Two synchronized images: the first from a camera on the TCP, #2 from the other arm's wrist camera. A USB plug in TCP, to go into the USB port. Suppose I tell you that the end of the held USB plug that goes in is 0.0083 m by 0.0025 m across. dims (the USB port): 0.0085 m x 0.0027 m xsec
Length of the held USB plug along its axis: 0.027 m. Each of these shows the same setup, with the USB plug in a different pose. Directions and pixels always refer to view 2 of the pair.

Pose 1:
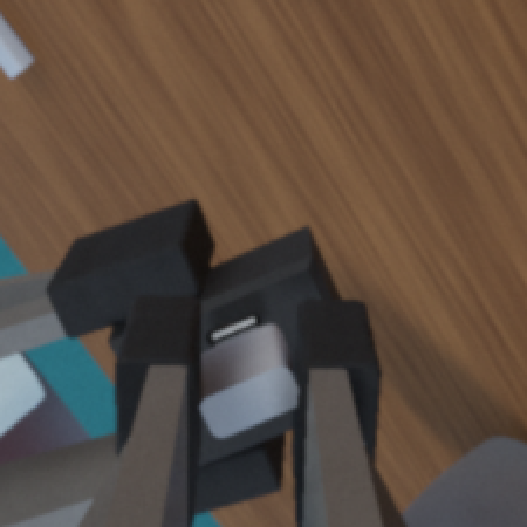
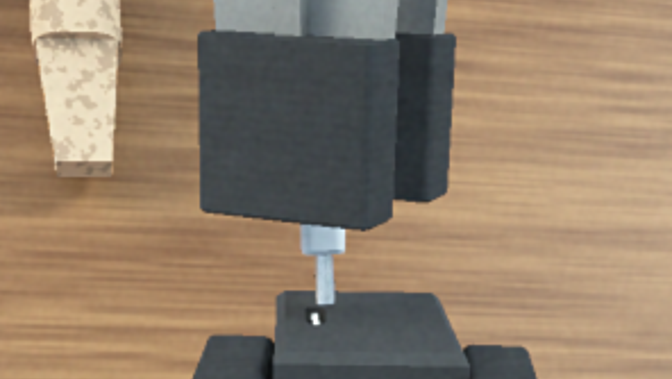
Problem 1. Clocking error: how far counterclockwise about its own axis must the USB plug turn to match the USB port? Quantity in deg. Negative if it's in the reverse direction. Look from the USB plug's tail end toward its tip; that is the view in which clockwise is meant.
1
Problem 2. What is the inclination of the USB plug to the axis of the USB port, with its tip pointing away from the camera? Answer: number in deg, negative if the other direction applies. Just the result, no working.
-5
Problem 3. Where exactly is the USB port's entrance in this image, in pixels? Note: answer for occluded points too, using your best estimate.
(315, 315)

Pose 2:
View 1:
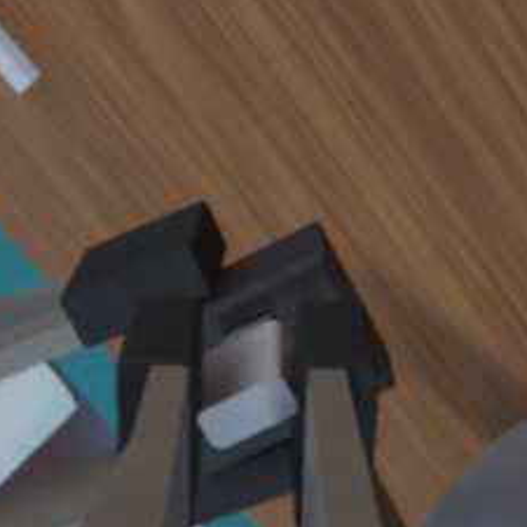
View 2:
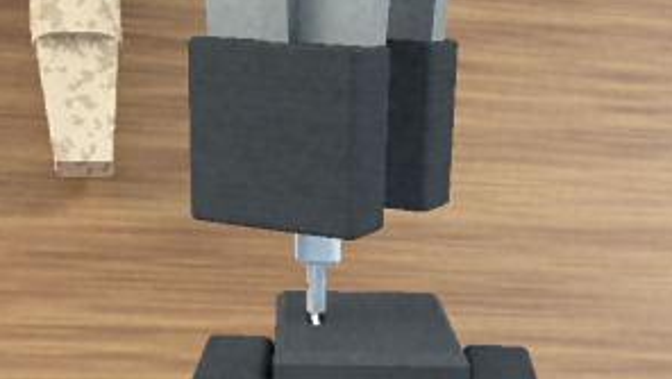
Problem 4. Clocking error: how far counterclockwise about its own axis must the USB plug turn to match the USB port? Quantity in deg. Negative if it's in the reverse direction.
0
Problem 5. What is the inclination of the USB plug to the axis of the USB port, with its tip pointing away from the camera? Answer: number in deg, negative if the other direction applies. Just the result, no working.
0
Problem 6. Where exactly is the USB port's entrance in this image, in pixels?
(315, 315)
